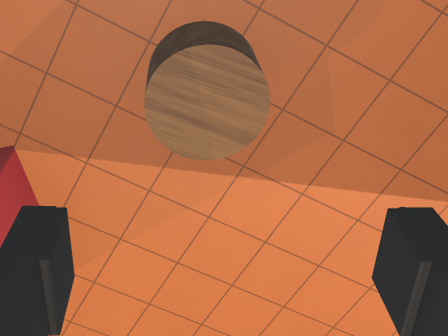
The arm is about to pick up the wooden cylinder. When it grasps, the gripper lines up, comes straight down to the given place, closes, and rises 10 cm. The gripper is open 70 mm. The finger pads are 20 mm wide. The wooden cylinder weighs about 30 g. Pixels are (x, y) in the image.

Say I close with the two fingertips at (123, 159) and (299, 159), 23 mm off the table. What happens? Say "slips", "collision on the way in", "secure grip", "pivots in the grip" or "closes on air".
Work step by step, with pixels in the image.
Way in: clear.
The fingers overlap it by 9 mm from their tips.
They meet a corner or a slope.
That's too steep for friction to hold.
Answer: slips
